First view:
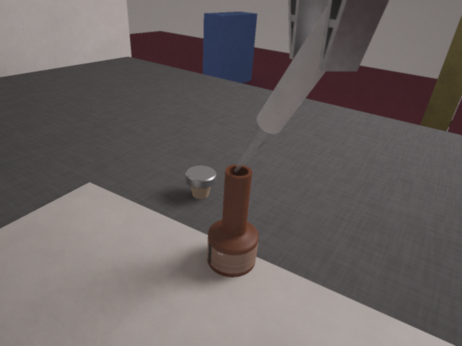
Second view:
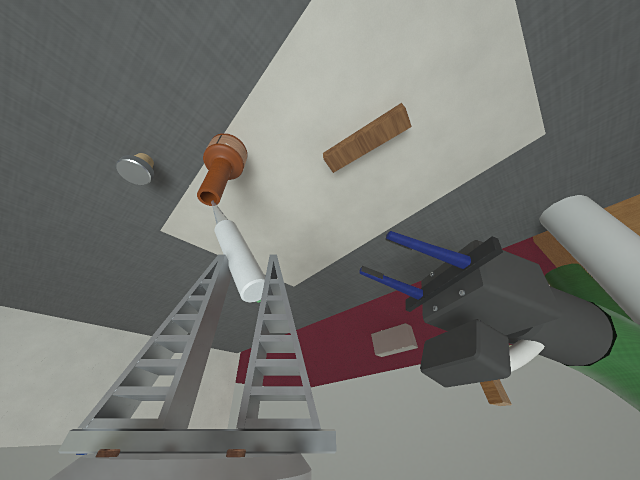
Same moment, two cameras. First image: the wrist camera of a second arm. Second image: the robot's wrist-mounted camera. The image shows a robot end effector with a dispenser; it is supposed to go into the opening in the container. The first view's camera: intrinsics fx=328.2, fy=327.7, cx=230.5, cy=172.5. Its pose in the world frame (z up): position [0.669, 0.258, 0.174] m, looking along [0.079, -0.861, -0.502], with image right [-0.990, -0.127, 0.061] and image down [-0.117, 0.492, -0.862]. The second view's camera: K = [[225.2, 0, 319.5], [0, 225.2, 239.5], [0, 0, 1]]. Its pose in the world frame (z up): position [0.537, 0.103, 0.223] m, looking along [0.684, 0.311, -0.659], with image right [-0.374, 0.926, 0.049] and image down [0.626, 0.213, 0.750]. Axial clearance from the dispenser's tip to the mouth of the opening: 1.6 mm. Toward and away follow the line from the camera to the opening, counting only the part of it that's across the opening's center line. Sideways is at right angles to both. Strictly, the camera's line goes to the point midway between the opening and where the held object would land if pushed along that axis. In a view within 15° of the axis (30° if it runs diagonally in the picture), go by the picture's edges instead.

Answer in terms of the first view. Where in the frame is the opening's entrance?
[238, 171]
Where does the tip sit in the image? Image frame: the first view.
[235, 171]
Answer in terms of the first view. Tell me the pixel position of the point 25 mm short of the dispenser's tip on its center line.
[250, 149]
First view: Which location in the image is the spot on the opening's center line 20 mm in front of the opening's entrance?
[241, 144]
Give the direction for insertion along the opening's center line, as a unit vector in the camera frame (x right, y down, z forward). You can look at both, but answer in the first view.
[-0.06, 0.86, 0.50]
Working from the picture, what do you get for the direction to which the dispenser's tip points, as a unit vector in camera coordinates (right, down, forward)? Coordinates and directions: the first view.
[-0.35, 0.52, 0.78]
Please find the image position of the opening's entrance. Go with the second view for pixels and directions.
[208, 197]
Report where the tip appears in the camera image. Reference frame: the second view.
[212, 201]
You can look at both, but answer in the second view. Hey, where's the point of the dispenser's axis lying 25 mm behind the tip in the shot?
[218, 214]
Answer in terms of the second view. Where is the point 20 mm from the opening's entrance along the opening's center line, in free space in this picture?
[201, 213]
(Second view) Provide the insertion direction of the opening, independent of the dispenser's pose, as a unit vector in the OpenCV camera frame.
[-0.05, -0.75, 0.66]
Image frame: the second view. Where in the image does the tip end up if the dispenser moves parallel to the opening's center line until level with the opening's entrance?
[213, 200]
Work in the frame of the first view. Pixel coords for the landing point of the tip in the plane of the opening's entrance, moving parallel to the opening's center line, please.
[235, 173]
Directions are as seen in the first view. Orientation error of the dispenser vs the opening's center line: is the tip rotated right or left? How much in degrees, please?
Left, 19 degrees
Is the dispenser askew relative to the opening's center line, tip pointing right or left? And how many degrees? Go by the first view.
Left, 19 degrees
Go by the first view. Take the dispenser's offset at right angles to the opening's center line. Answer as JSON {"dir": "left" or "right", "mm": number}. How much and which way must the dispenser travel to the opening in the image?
{"dir": "right", "mm": 2.1}
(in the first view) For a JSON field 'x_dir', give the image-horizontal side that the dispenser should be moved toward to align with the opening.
right
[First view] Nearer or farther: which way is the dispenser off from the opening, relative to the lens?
Nearer
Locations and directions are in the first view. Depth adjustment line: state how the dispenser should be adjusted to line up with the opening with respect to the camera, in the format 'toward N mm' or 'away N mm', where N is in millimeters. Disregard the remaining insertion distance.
away 3.5 mm
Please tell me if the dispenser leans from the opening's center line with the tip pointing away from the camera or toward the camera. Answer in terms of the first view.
Away
